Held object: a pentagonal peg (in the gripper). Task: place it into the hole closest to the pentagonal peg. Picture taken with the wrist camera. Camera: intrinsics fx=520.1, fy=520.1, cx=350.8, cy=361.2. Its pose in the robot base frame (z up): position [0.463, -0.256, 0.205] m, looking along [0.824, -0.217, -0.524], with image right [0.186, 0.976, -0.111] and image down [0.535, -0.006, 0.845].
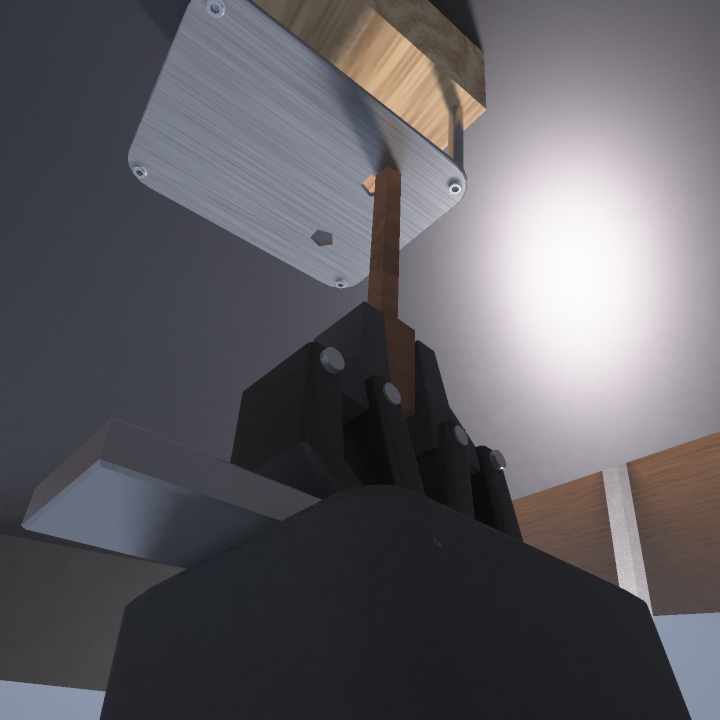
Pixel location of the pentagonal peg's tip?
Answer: (388, 177)
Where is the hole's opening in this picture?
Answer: (374, 186)
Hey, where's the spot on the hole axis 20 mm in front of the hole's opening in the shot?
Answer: (368, 232)
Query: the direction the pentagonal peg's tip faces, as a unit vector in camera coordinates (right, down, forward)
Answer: [0.07, -0.85, 0.53]
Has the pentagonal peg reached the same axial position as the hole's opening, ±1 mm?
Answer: yes
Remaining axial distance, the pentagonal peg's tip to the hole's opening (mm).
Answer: 0.3 mm
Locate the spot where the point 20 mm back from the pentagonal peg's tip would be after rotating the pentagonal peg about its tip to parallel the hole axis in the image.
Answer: (383, 224)
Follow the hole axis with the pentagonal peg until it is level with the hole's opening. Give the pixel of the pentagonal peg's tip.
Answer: (388, 177)
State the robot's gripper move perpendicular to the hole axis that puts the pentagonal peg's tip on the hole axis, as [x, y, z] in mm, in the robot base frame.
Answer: [2.9, -4.8, 0.0]
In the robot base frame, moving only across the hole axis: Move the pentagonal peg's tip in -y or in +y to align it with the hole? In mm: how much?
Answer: -y, 4.8 mm
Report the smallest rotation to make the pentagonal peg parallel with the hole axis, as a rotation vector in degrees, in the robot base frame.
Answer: [3, -1, 0]
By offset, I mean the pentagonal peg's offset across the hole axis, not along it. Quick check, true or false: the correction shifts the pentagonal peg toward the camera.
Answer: False
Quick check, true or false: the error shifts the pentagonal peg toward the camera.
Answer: True
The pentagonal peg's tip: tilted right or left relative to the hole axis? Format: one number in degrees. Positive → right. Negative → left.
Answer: -2.6
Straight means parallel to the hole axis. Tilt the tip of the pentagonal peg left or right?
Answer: Right
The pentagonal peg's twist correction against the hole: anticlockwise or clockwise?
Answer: The twist correction is anticlockwise.
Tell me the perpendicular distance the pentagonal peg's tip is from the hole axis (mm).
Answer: 5.6 mm
